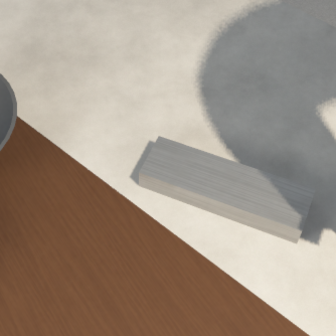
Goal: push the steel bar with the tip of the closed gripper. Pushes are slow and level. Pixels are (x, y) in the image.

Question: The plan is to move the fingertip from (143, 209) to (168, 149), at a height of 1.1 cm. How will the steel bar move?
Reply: It slides, and turns clockwise by about 30° (seen from above).

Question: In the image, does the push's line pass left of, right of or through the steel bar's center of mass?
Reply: Left of it

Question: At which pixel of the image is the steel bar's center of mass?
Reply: (224, 187)

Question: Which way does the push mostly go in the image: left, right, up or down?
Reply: up
